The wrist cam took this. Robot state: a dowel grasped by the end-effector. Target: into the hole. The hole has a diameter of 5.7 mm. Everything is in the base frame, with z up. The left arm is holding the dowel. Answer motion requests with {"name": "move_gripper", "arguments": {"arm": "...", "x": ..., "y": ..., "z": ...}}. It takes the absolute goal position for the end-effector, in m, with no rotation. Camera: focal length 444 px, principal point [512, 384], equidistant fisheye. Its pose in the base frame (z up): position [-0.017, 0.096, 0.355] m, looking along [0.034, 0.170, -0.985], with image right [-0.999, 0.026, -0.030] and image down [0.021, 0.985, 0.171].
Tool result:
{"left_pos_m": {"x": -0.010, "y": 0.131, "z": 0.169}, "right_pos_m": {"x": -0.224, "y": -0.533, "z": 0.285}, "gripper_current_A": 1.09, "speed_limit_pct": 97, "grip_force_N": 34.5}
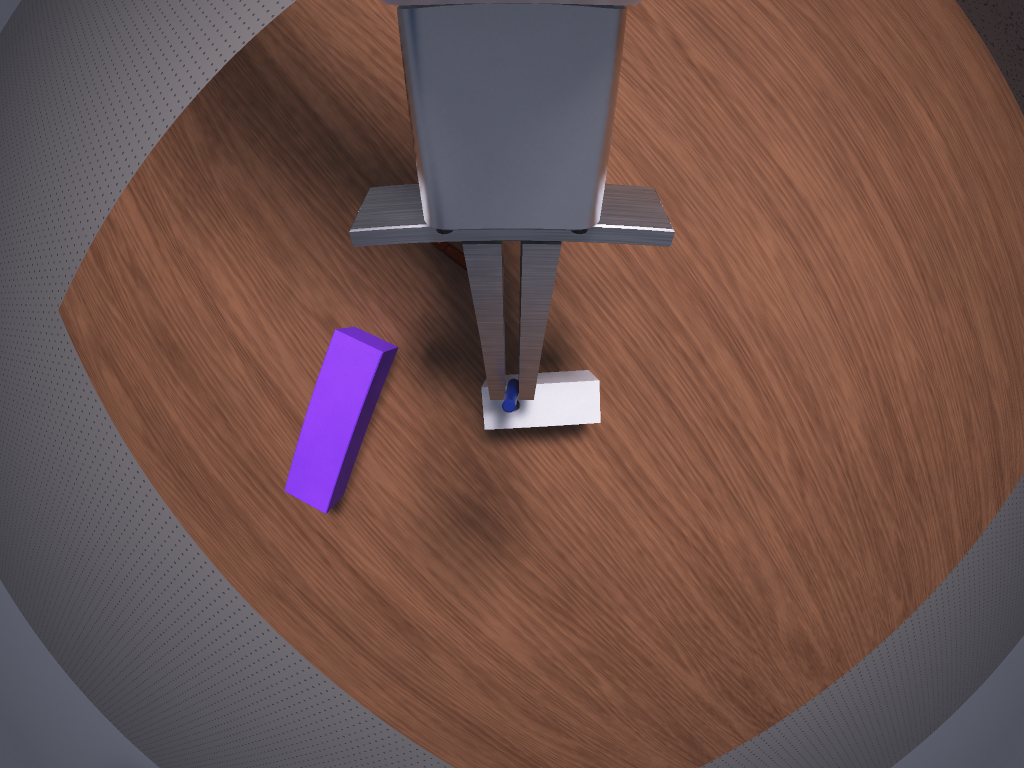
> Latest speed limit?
97%
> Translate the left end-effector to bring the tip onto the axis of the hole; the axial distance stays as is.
{"name": "move_gripper", "arguments": {"arm": "left", "x": -0.009, "y": 0.143, "z": 0.169}}
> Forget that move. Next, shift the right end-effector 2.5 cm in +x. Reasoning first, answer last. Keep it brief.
Now at {"x": -0.224, "y": -0.533, "z": 0.285}
Move by {"x": 0.025, "y": 0.000, "z": 0.000}
x: -0.224 + 0.025 = -0.199
y: -0.533 + 0.000 = -0.533
z: 0.285 + 0.000 = 0.285
=> {"name": "move_gripper", "arguments": {"arm": "right", "x": -0.199, "y": -0.533, "z": 0.285}}
